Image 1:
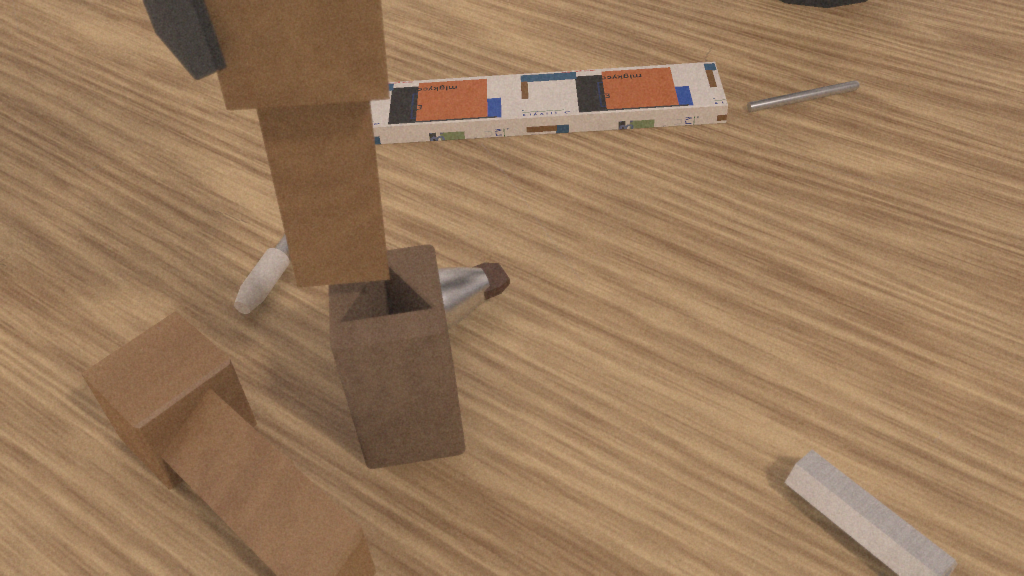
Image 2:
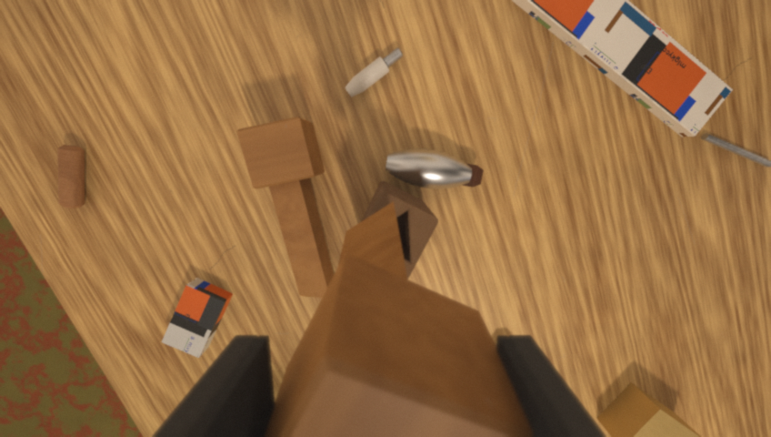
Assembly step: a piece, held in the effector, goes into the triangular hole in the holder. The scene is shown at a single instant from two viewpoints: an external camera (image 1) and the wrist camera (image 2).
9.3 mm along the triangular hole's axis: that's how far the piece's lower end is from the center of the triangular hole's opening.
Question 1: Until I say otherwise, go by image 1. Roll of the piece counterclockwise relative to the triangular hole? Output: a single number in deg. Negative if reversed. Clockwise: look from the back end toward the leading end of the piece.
-1
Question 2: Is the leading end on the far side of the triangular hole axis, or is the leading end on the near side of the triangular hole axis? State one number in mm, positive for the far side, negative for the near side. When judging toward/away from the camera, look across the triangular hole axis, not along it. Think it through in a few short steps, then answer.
Image 1: leading end at [343, 266], triangular hole at [384, 294]
Image 2: leading end at [378, 228], triangular hole at [393, 237]
Let g be the gap along the axis, d the offset away from image 1's camera, and s the offset to the right in image 1
s ≈ -8.5 mm
In image 1 it looks 9.3 mm out along the axis: 0.7 g + 0.71 d + 0.02 s = 9.3
In image 2 it looks -4.8 mm out along the axis: 0.26 g - 0.86 d + 0.43 s = -4.8
Solving: g = 9.3 mm, d = 4.1 mm
=> 4.1
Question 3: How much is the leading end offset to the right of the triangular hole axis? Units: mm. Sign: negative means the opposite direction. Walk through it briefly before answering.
Leading end at [343, 266], triangular hole at [384, 294]
Gap along the axis ≈ 9.3 mm
Pushed straight in, it lands at [349, 291]
Its miss has a component of 32.9 px left
Scale that way ≈ 3.86 px/mm
Offset = 32.9 / 3.86 = 8.5 mm
=> -8.5
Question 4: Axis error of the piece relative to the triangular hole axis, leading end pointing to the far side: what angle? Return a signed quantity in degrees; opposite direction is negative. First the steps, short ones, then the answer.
If it were straight, the piece would be seen about 47° from end-on
It's seen about 40° from end-on
Its back end leans 47 - 40 = 7° to the near side, so its leading end points to the far side
=> 7
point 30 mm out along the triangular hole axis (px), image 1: [365, 208]
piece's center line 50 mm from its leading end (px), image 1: [319, 118]
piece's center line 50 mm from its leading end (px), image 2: [379, 295]
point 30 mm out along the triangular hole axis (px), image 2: [396, 260]
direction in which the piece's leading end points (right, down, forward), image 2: [-0.04, -0.33, 0.94]
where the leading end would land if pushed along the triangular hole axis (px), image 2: [378, 223]
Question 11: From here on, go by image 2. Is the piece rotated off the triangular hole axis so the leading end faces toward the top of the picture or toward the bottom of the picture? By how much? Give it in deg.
up, 8°
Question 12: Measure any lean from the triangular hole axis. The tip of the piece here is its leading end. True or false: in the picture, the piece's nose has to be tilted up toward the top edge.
False
